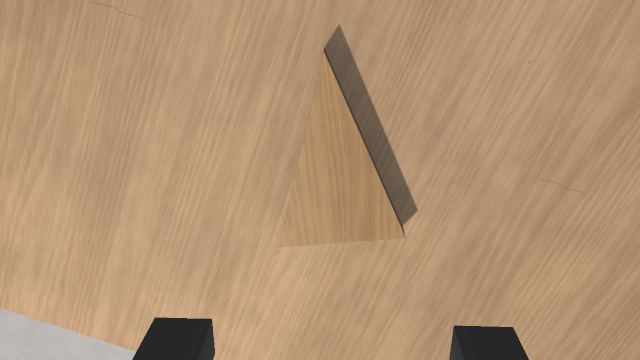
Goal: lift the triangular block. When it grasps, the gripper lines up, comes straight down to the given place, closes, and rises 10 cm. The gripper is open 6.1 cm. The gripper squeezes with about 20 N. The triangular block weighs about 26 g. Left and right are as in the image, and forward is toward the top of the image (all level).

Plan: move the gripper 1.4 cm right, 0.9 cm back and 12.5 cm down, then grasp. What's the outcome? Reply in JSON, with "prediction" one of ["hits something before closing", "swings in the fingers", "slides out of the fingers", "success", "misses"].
{"prediction": "hits something before closing"}

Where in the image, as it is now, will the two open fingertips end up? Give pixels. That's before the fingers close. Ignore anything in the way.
[301, 183] and [424, 186]

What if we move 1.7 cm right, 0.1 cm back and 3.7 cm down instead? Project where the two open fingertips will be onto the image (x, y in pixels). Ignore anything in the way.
[290, 264] and [478, 268]

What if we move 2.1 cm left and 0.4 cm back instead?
[135, 346] and [367, 352]

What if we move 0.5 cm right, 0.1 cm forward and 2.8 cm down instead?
[251, 273] and [448, 278]
